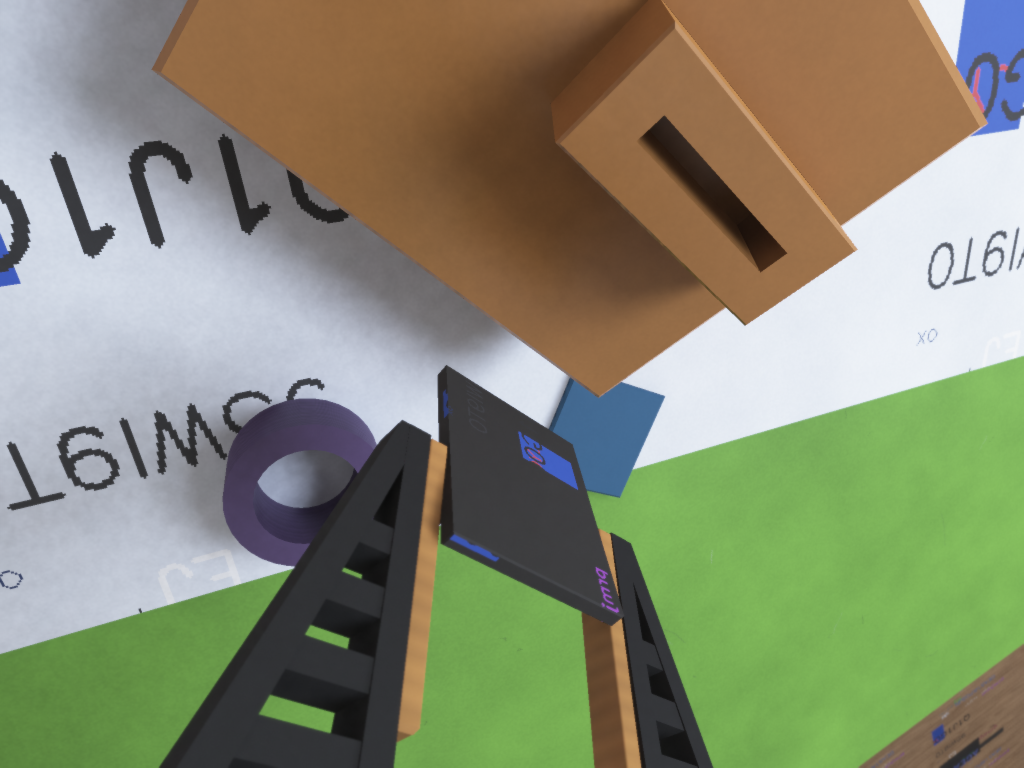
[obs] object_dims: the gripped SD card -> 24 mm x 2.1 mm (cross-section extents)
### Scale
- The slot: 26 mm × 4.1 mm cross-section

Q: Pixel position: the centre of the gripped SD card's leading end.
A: [508, 410]
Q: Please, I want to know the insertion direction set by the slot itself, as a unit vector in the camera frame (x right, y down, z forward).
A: [0.00, -0.68, 0.73]
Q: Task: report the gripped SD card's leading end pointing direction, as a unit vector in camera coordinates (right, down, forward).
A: [-0.12, -0.54, 0.83]
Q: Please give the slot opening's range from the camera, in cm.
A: 8.7 cm
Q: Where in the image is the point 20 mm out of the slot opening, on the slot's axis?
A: [761, 294]
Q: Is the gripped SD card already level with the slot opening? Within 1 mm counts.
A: No
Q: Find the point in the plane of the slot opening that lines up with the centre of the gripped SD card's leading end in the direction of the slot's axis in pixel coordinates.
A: [508, 377]
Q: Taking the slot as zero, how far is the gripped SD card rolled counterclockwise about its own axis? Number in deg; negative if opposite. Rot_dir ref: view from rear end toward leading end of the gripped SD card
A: 3
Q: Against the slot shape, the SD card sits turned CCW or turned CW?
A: CCW
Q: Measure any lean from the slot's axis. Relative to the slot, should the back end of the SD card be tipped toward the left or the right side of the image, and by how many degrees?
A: Toward the left side, 8 degrees
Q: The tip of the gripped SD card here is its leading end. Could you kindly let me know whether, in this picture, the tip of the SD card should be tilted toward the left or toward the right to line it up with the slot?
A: The tip should be tilted toward the right.
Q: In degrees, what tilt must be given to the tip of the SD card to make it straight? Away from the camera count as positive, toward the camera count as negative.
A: -8°
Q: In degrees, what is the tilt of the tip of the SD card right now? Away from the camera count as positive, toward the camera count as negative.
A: +8°
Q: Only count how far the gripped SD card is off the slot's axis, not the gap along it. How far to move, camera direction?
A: 23.0 mm toward the camera.
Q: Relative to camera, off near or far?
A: Far
